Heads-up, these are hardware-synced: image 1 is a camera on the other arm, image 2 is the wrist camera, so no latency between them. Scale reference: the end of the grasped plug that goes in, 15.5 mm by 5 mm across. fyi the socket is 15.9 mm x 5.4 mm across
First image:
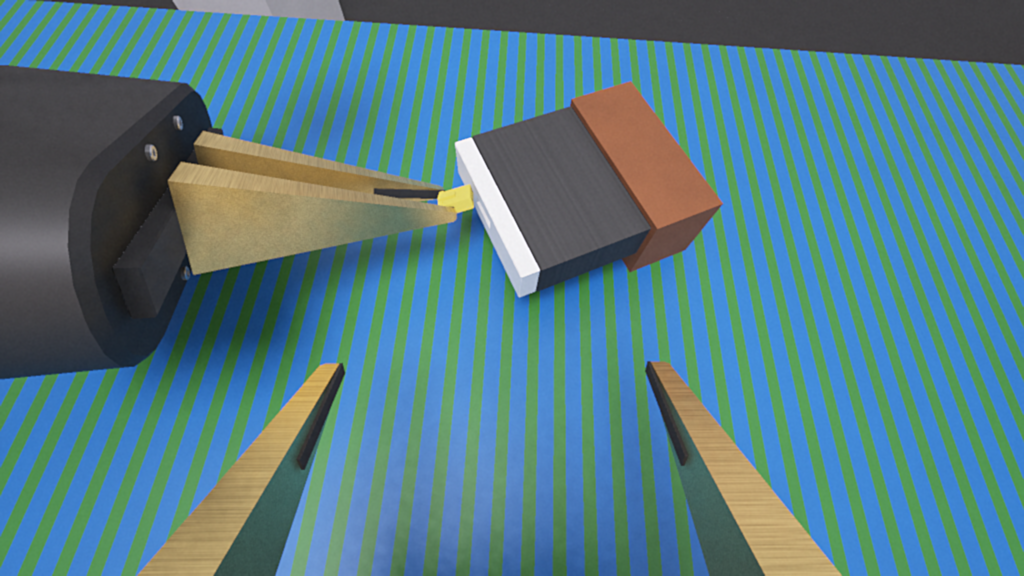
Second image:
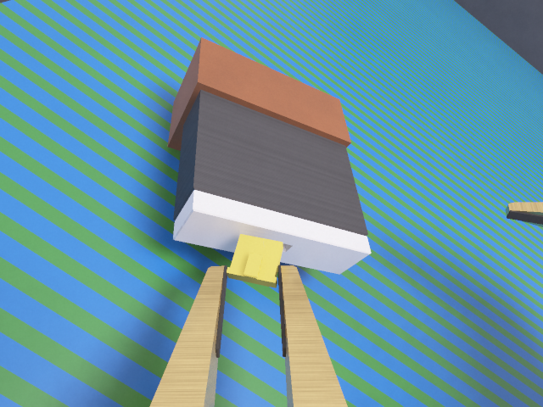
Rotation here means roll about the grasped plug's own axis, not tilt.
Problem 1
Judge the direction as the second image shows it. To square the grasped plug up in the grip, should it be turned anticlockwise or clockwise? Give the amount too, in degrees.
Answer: Clockwise, 5°

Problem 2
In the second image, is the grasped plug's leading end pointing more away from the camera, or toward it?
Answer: Away
